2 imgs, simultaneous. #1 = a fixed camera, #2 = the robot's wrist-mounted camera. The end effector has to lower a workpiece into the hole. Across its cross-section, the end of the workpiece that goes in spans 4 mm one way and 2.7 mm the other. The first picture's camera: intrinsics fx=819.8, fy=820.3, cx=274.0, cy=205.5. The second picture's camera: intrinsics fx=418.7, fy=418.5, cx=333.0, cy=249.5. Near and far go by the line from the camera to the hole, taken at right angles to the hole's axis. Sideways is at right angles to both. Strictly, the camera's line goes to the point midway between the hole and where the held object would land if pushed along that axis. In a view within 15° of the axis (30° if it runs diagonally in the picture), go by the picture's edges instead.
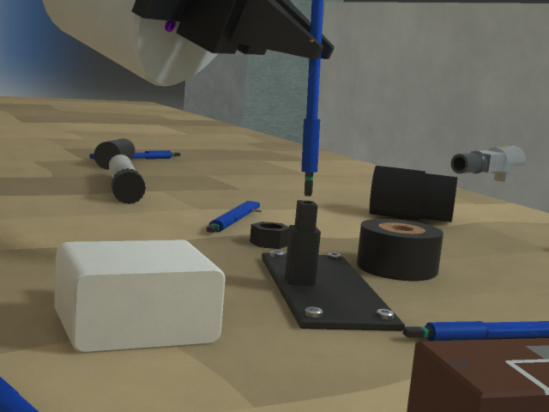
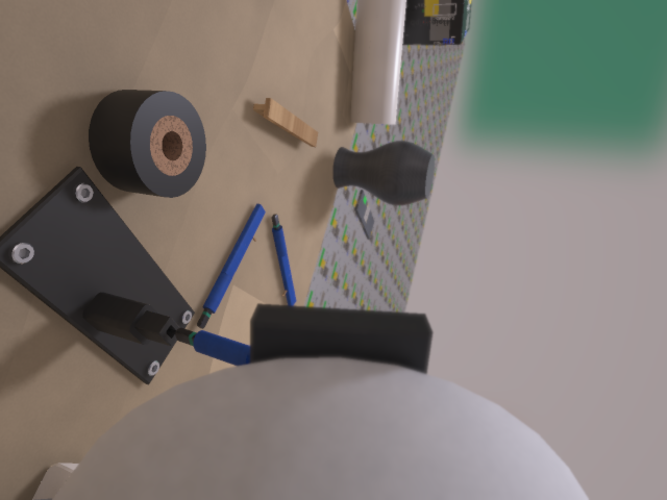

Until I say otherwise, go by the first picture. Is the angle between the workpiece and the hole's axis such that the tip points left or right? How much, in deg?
right, 3°
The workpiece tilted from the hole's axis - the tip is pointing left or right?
right
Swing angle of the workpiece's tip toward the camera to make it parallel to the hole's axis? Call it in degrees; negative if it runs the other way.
0
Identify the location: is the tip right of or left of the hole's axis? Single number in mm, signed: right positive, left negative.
0
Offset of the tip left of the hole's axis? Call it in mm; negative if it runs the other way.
0
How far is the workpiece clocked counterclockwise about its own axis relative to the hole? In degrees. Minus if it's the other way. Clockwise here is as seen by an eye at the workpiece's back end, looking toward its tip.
-21
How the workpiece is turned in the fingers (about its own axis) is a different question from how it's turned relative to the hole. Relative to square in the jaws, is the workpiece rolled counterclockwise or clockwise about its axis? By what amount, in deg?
counterclockwise, 12°
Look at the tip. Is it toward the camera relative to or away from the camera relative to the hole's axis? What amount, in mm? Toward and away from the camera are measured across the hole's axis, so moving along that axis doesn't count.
0 mm
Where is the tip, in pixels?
x=308, y=195
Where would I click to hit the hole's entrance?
x=307, y=202
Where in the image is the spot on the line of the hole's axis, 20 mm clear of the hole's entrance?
x=312, y=148
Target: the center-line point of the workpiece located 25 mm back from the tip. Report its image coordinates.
x=311, y=127
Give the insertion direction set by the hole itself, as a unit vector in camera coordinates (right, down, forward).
[-0.09, 0.98, 0.20]
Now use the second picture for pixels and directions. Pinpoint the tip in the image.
x=177, y=333
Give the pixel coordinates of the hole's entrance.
x=171, y=331
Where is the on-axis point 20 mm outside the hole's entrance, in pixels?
x=223, y=347
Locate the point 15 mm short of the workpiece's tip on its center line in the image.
x=215, y=346
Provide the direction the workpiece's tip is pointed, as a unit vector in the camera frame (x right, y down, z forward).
[-0.90, -0.18, 0.39]
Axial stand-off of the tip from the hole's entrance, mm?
3 mm
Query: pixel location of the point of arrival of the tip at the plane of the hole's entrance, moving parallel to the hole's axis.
x=171, y=331
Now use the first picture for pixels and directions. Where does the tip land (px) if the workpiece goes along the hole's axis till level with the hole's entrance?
x=307, y=202
